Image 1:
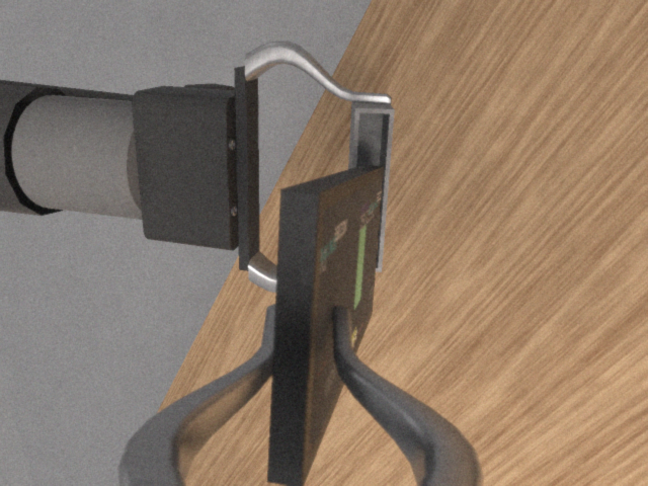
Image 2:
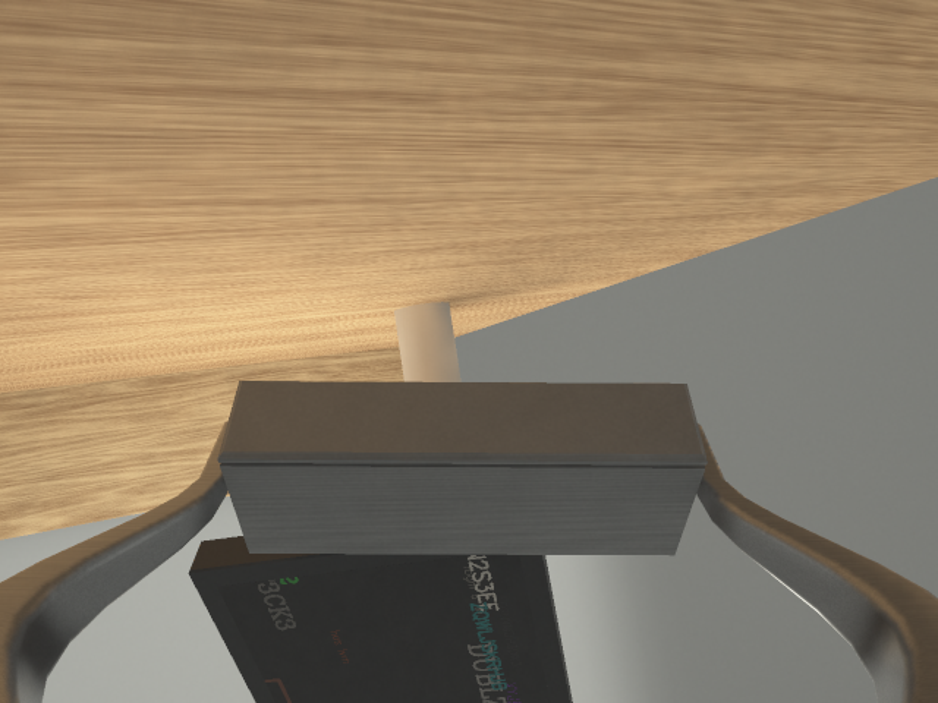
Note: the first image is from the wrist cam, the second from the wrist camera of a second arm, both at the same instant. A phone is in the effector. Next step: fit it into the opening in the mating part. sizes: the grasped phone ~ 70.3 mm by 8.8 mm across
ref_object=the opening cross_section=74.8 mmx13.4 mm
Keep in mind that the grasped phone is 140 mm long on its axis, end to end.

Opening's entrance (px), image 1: (369, 194)
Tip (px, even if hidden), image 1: (368, 241)
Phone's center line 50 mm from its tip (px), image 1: (352, 263)
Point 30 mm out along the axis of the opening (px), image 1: (375, 215)
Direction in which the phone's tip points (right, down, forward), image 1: [0.20, -0.17, 0.96]
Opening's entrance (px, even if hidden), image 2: (462, 515)
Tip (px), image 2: (361, 534)
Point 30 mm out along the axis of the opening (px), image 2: (462, 593)
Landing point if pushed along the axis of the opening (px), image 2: (357, 512)
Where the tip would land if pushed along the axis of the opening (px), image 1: (367, 235)
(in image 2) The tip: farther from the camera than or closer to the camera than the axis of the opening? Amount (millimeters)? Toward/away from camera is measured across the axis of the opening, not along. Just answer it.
Farther, 2.7 mm
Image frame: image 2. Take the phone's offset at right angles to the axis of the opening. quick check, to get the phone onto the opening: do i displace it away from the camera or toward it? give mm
toward the camera, 2.7 mm
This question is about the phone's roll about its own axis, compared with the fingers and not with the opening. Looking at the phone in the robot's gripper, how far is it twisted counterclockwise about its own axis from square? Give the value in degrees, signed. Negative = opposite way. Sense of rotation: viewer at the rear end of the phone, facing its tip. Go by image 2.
-1
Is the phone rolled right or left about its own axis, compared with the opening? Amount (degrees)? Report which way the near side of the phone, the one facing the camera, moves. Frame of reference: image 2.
Right, 1 degree
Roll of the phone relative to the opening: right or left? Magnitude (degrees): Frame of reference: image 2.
Right, 1 degree
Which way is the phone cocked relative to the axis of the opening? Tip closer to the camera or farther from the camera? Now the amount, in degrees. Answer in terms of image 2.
Farther, 14 degrees
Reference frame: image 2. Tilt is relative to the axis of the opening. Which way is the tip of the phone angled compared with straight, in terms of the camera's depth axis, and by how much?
Away from the camera, 14°
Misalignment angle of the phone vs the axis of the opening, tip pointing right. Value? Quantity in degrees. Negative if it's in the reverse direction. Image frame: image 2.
-9
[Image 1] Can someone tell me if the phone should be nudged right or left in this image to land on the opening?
It should be nudged right.
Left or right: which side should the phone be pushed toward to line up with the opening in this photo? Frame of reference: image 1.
right
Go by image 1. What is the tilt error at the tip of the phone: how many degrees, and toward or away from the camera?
14° away from the camera
